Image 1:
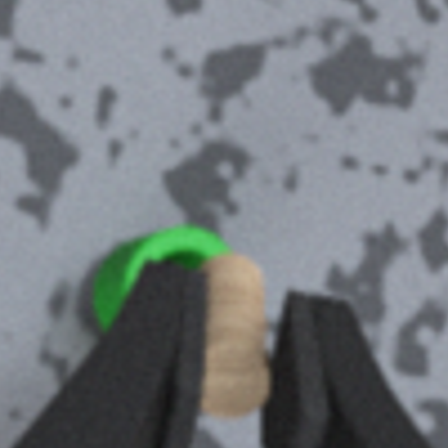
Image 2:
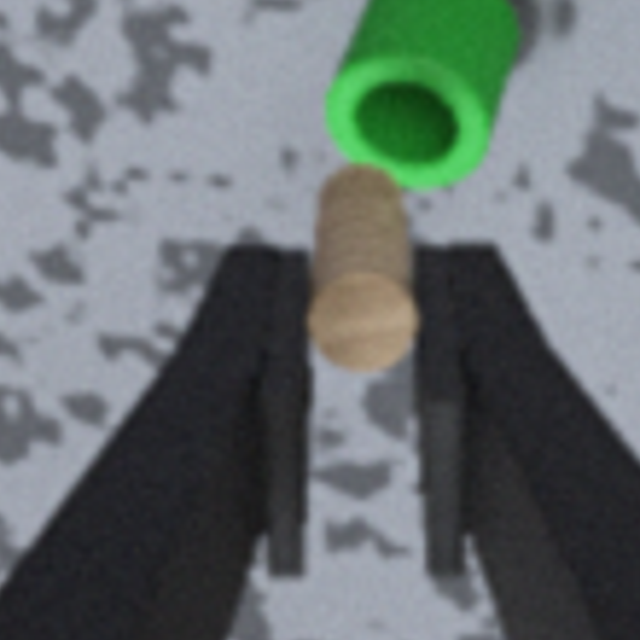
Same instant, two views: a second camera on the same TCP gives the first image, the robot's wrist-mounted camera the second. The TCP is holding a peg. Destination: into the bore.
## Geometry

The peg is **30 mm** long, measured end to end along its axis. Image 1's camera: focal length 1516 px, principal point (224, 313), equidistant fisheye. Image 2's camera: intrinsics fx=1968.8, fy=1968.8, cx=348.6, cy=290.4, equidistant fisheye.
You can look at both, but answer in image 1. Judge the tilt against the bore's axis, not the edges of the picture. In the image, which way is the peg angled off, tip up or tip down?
Tip up
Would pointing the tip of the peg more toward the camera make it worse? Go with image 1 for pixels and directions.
No
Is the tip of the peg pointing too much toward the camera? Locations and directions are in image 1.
No
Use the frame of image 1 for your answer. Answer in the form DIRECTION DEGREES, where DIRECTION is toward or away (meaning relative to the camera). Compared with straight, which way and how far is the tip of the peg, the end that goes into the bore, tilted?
away 22
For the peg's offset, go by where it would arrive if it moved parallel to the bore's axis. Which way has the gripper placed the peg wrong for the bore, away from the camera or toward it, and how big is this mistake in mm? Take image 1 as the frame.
Away from the camera, 1 mm.
